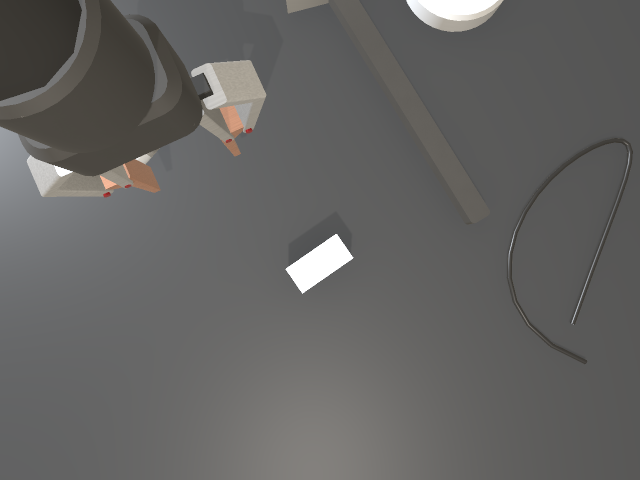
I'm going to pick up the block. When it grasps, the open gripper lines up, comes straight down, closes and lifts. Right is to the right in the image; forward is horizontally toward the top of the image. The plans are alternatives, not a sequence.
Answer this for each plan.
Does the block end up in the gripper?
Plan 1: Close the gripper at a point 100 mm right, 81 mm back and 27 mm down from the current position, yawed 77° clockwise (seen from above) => Yes.
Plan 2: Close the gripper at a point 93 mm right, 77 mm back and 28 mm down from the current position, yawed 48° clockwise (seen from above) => Yes.
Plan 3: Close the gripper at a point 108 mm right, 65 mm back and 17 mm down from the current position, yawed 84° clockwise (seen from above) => Yes.
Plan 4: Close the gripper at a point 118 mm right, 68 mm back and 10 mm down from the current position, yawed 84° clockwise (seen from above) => Yes.
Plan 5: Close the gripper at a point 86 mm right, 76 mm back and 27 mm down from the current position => No.
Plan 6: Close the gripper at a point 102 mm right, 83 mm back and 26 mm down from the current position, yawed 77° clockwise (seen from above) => Yes.
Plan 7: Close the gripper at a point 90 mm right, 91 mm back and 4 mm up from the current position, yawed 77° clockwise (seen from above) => No.
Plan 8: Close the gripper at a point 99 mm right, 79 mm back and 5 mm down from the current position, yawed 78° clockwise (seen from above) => Yes.
